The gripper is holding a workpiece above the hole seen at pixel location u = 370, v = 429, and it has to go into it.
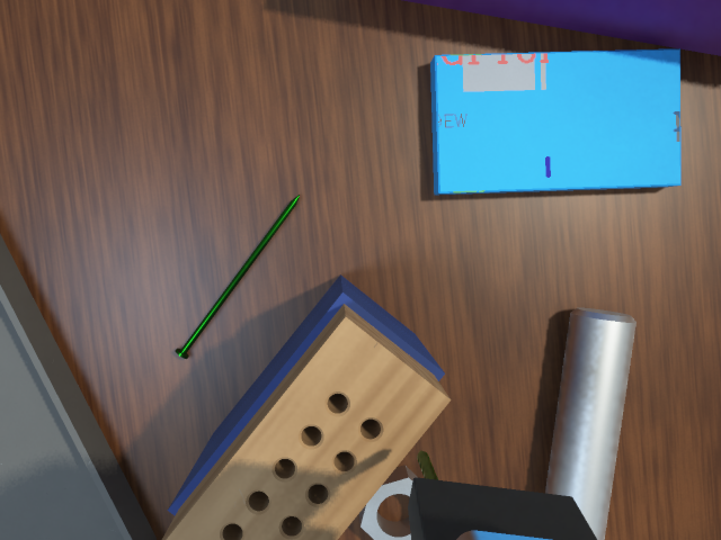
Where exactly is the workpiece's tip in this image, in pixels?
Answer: (420, 451)
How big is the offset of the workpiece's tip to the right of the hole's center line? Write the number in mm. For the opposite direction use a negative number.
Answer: +9.7
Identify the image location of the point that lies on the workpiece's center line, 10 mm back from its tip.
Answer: (426, 467)
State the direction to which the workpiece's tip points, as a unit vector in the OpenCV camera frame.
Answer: [-0.04, -0.06, 1.00]
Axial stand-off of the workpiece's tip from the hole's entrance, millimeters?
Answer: 11.1 mm
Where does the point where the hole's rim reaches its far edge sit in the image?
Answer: (373, 439)
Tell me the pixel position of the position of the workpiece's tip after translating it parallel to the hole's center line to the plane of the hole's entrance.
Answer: (414, 435)
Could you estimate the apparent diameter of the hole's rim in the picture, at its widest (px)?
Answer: 20 px
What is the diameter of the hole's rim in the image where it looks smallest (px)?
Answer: 20 px
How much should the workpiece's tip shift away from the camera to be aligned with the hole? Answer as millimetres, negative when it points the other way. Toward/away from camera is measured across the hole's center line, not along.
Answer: -4.3
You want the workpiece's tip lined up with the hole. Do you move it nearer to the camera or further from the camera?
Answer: Nearer
